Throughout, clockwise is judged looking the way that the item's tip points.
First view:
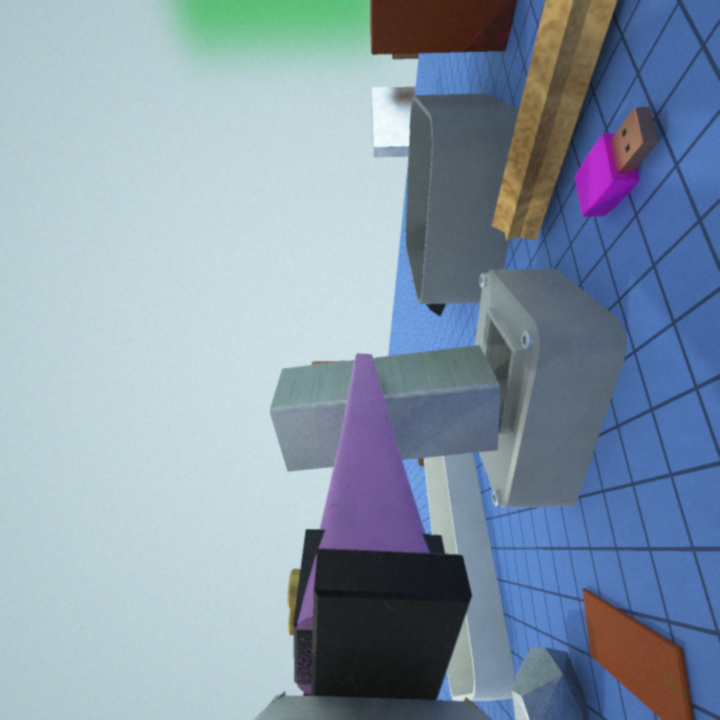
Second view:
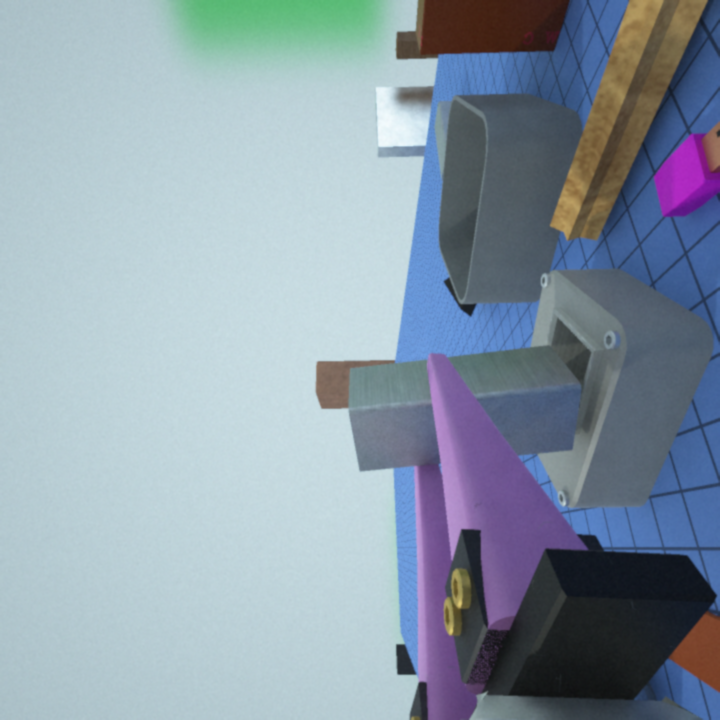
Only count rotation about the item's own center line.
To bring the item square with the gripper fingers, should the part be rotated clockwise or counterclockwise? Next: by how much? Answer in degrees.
0.0 deg
